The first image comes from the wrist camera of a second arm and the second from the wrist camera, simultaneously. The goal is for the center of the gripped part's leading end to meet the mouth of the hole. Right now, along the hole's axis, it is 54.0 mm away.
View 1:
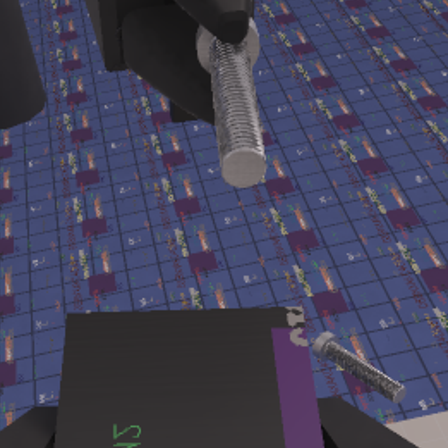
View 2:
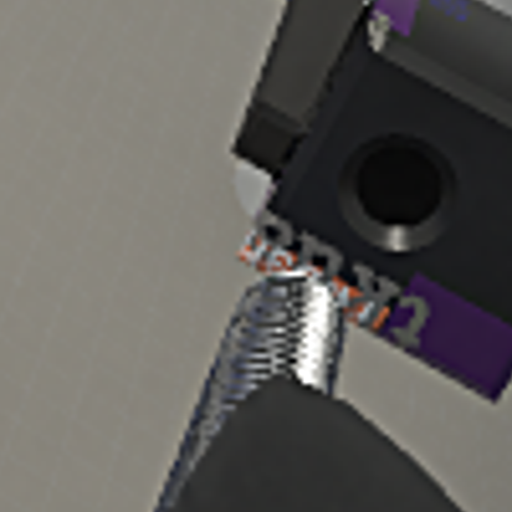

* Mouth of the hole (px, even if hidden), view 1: (217, 369)
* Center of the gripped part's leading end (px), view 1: (243, 169)
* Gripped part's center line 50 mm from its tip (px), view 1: (228, 51)
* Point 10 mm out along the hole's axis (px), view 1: (215, 327)
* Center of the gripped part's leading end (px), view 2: (291, 321)
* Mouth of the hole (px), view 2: (397, 192)
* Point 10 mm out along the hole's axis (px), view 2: (392, 220)
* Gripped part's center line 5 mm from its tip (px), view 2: (283, 345)
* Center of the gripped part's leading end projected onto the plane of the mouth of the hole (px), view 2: (349, 143)
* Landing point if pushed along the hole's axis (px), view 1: (264, 357)

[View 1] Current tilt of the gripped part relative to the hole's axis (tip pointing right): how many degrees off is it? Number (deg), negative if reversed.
1

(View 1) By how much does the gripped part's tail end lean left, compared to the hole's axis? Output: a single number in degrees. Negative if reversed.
1

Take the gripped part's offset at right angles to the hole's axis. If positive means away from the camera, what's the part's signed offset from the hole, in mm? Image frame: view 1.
-1.7 mm

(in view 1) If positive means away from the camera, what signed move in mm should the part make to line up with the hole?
+1.7 mm

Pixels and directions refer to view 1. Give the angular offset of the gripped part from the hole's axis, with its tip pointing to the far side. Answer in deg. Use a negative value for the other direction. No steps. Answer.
0

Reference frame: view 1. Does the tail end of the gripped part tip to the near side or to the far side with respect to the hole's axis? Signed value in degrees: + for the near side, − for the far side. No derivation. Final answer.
0
